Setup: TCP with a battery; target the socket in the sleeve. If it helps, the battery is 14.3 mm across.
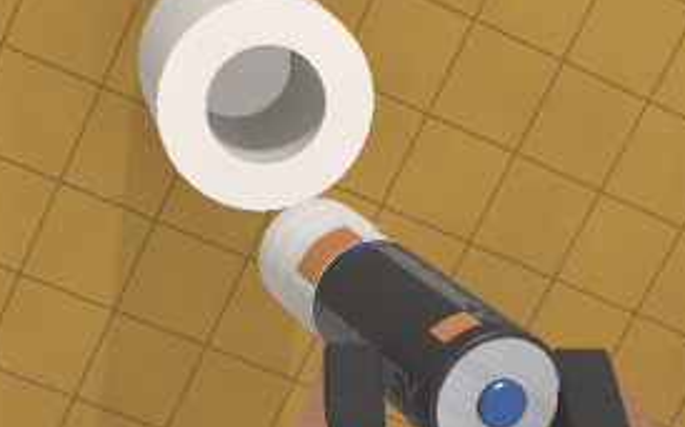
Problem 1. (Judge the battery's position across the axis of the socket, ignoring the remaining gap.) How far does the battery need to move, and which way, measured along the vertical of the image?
10.3 mm toward the top

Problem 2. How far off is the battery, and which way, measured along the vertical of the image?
10.3 mm toward the bottom

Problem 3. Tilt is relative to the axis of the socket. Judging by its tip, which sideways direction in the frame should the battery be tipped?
Right

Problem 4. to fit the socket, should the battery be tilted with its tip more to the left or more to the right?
right

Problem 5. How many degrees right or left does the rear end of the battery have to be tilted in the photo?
10.4° left.
